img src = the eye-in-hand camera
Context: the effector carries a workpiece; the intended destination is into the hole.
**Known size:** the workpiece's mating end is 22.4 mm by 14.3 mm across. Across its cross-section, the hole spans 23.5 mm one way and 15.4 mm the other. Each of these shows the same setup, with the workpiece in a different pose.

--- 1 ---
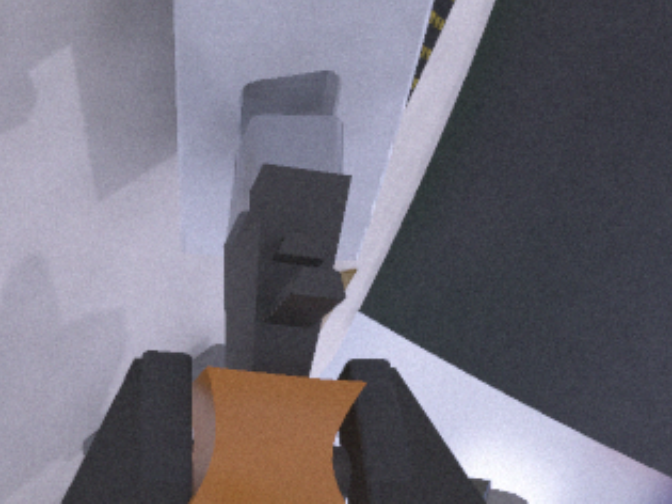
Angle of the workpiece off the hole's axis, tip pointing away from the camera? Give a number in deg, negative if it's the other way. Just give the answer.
-12.3
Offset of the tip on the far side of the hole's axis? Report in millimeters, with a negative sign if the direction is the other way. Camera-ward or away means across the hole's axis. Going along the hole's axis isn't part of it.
-0.4
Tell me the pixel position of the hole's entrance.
(286,120)
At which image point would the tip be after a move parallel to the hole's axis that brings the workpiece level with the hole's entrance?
(285,118)

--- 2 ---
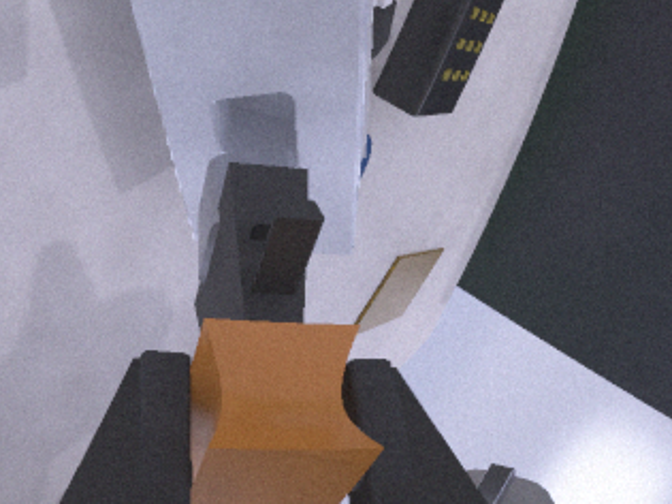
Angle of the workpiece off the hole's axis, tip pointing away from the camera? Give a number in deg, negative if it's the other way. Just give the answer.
14.3
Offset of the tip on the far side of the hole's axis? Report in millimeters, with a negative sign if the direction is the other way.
-0.3
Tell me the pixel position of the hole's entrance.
(255,133)
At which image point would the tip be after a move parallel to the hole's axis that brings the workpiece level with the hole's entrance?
(253,131)

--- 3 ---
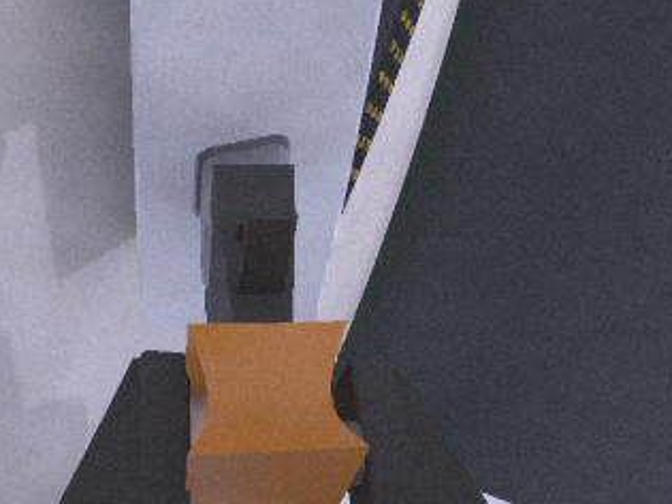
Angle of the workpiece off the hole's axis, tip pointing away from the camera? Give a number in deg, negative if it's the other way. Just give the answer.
-0.3
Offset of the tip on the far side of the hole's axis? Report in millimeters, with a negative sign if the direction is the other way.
0.3
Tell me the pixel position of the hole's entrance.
(239,186)
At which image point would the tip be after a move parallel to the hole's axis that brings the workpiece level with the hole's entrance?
(240,187)
